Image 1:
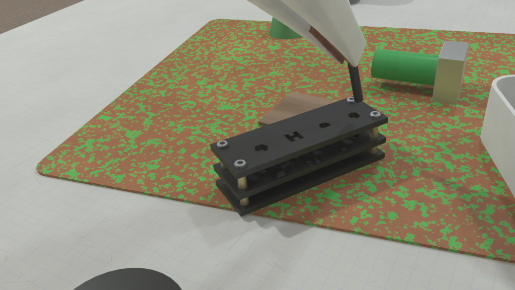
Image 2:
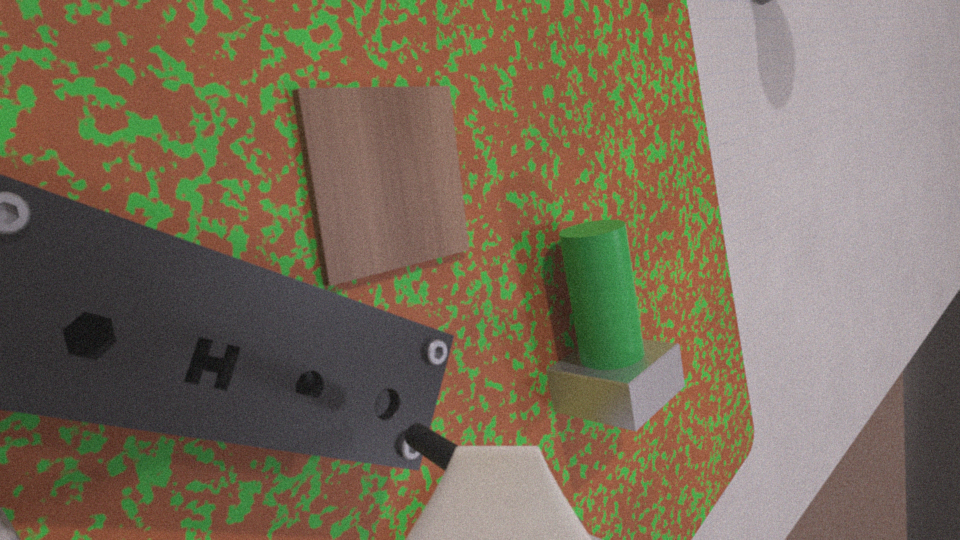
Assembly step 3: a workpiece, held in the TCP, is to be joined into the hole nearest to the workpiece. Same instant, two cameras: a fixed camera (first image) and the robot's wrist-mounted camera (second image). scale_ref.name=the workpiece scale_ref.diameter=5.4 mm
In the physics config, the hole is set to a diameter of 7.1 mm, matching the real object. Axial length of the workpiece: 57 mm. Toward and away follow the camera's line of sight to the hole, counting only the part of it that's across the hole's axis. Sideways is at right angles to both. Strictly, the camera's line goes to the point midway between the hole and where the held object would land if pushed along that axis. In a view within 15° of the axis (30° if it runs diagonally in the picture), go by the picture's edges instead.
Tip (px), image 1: (358, 100)
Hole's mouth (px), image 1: (354, 115)
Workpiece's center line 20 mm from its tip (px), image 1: (354, 74)
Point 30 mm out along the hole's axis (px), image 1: (356, 70)
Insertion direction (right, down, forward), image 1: [0.07, 0.83, 0.55]
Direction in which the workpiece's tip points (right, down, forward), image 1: [0.27, 0.67, 0.69]
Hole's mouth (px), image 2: (387, 404)
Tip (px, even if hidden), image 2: (415, 434)
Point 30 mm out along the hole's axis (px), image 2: (478, 431)
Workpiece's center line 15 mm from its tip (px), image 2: (444, 453)
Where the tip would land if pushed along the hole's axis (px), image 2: (380, 423)
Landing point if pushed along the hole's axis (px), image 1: (357, 118)
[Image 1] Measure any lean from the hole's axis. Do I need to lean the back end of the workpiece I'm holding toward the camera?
No.
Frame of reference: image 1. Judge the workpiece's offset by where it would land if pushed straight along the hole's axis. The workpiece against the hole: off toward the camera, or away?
toward the camera
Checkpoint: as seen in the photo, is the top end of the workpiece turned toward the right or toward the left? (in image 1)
left
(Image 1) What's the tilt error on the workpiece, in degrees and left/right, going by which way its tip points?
9° right
